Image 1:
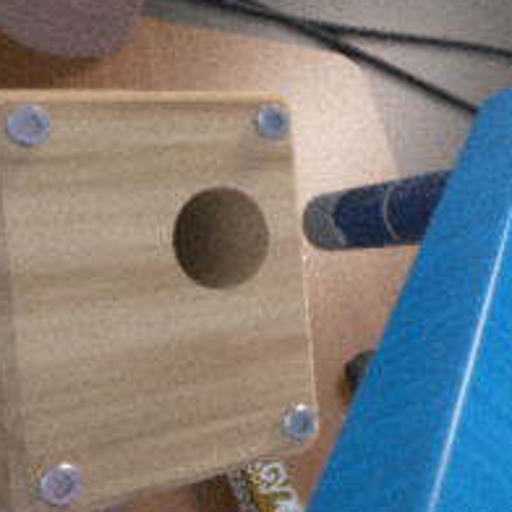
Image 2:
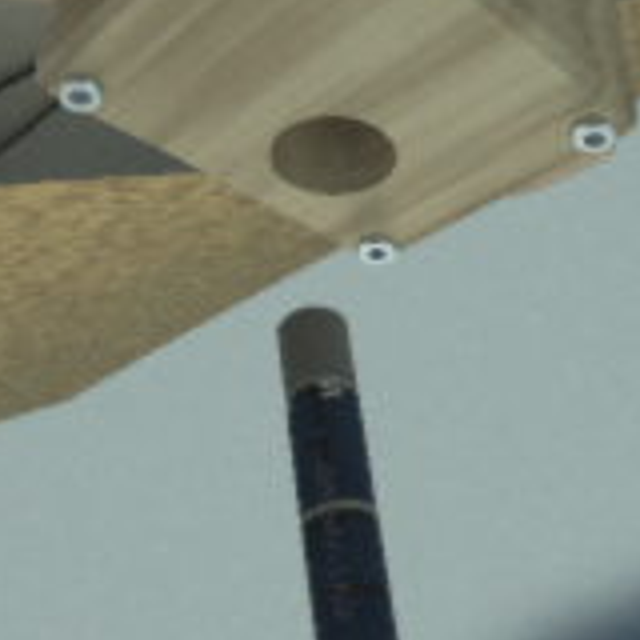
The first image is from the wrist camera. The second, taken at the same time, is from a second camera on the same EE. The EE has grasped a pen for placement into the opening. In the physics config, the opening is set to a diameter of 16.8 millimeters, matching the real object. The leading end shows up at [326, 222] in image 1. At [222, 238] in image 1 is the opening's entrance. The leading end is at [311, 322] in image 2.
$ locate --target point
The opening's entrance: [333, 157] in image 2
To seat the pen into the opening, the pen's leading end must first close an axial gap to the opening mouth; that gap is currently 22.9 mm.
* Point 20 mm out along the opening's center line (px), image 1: [290, 234]
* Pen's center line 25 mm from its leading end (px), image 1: [405, 212]
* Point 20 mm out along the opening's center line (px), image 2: [329, 285]
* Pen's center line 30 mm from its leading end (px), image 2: [342, 540]
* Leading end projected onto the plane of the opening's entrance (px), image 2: [316, 176]
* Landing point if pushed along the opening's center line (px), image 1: [247, 228]
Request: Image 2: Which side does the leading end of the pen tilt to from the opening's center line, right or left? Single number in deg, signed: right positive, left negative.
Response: -8
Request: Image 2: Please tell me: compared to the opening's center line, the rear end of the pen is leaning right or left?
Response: Right
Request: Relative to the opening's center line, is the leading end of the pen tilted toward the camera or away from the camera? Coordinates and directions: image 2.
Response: Away
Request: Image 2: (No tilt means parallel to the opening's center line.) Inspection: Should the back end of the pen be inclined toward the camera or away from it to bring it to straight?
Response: The back end should be inclined 6° away from the camera.
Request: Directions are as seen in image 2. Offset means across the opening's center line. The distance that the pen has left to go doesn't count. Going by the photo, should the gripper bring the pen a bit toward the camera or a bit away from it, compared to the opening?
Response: A bit toward the camera, 4.3 mm.
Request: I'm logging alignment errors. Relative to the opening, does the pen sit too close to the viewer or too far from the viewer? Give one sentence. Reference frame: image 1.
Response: It sits too far from the viewer.
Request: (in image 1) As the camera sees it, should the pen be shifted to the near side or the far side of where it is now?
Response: the near side
